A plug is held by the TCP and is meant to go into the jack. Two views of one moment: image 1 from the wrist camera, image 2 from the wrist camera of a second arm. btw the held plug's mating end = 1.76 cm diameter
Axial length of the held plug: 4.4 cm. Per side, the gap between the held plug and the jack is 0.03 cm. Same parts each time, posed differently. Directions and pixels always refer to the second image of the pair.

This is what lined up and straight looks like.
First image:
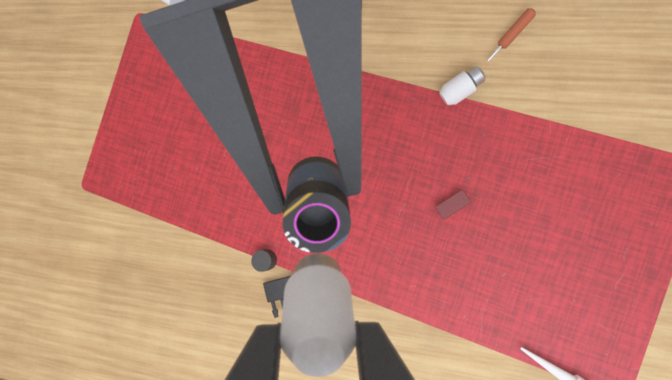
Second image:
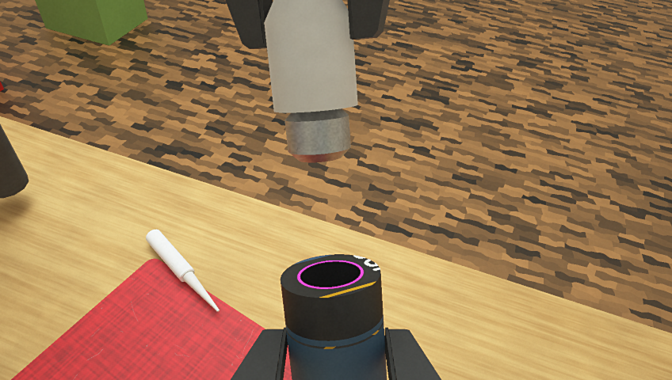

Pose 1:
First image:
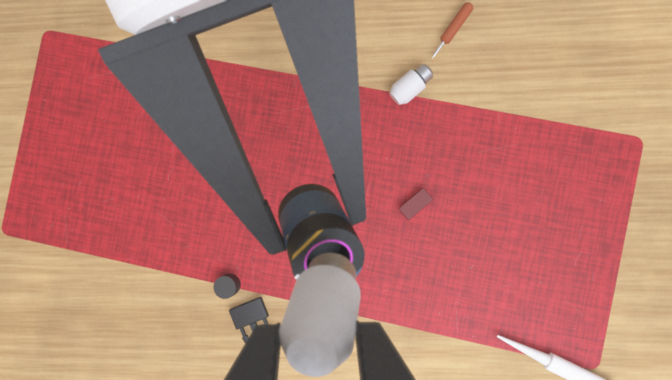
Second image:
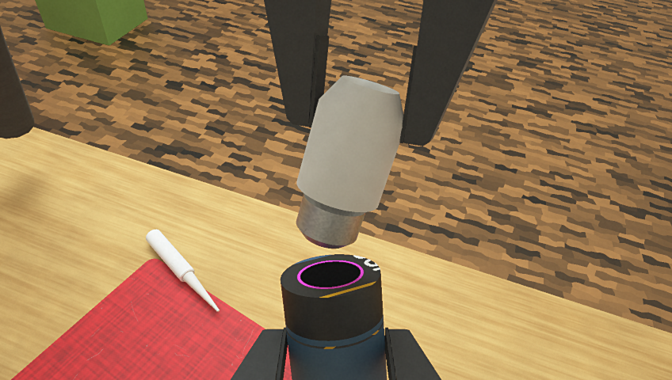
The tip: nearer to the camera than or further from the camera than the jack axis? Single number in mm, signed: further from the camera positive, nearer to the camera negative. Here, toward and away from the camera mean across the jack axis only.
-6
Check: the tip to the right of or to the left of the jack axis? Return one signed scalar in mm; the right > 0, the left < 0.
-1

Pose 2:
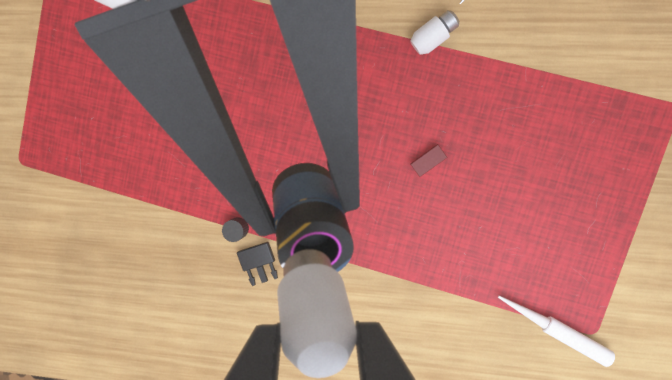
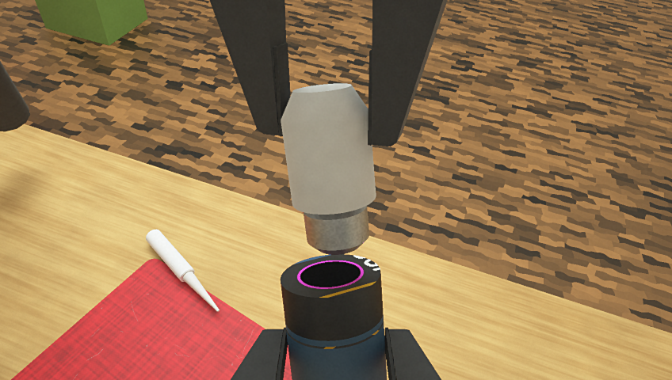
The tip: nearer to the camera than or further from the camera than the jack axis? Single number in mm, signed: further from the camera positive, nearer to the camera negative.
-6
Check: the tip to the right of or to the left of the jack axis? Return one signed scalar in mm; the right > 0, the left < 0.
3
